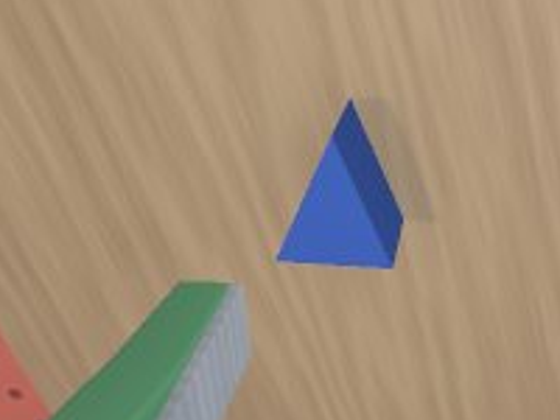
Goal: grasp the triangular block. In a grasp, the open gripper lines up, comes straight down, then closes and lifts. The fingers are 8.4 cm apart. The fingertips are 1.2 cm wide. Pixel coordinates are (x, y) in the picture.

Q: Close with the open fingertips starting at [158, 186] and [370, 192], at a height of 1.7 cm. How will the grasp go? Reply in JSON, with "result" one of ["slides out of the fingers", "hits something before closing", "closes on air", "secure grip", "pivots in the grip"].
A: {"result": "hits something before closing"}
